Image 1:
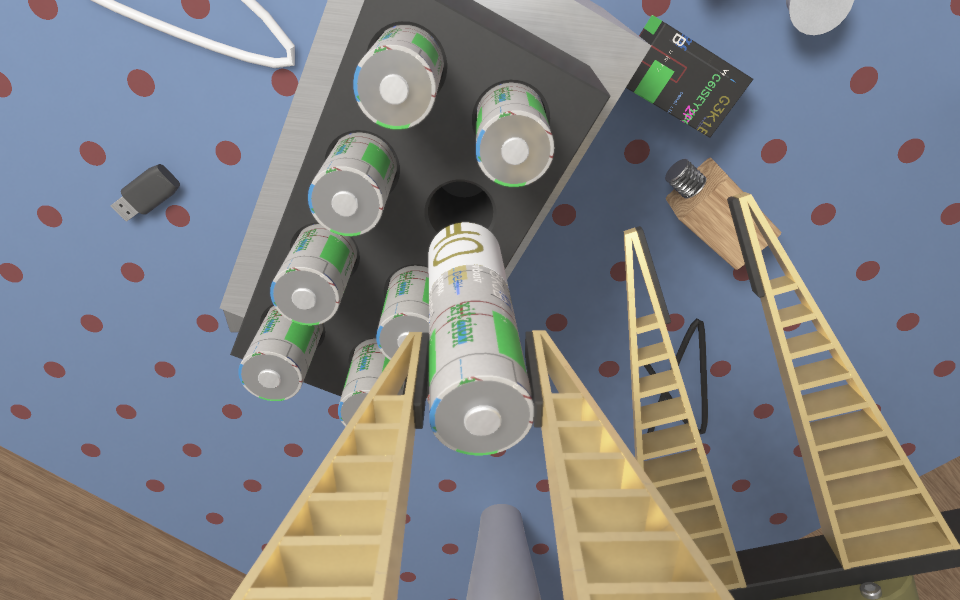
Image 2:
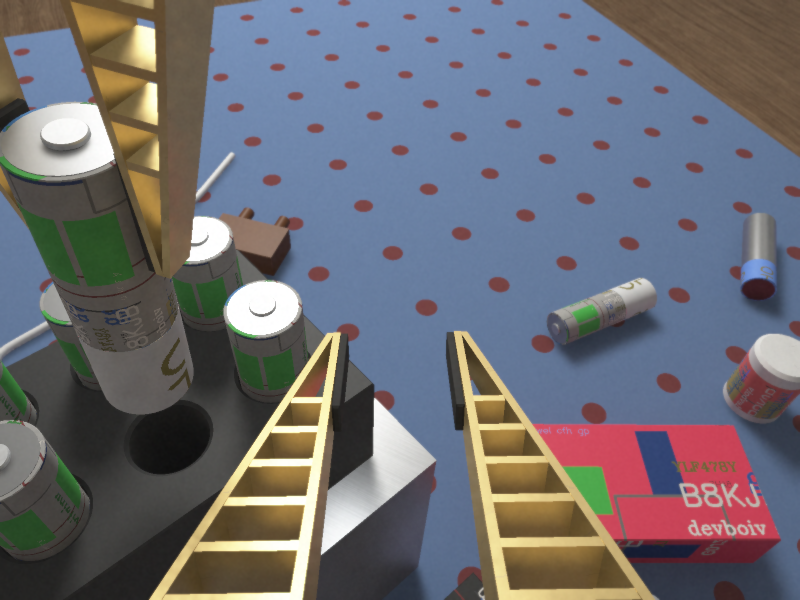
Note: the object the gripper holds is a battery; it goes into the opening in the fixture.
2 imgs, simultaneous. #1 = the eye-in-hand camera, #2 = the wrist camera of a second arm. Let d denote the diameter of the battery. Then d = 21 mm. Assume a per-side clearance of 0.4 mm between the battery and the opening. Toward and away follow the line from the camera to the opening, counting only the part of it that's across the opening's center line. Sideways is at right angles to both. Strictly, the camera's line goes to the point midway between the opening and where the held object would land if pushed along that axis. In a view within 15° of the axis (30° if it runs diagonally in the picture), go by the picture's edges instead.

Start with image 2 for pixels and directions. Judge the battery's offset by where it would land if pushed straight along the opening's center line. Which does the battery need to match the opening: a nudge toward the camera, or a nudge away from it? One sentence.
It needs a nudge away from the camera.
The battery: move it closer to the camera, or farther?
Farther
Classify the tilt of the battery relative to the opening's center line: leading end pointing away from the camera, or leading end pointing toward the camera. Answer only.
away
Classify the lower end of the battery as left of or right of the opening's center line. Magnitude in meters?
0.0013 m right
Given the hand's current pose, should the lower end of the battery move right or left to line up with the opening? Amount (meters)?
0.0013 m left
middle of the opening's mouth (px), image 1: (460, 213)
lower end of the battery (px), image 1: (464, 254)
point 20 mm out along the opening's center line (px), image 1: (458, 240)
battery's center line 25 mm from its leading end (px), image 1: (469, 299)
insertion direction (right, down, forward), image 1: [0.00, -0.52, 0.85]
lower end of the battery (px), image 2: (148, 377)
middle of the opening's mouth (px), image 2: (169, 436)
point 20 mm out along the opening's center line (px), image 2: (151, 396)
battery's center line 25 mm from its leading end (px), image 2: (126, 313)
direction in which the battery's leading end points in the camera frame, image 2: [-0.11, 0.64, 0.76]
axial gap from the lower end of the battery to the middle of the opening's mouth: 0.0296 m
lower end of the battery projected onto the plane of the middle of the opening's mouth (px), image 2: (175, 438)
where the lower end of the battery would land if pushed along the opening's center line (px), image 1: (466, 213)
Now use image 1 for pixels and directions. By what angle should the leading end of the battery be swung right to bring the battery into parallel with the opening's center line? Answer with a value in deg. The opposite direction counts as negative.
4
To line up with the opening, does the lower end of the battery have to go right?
no
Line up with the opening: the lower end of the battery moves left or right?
left
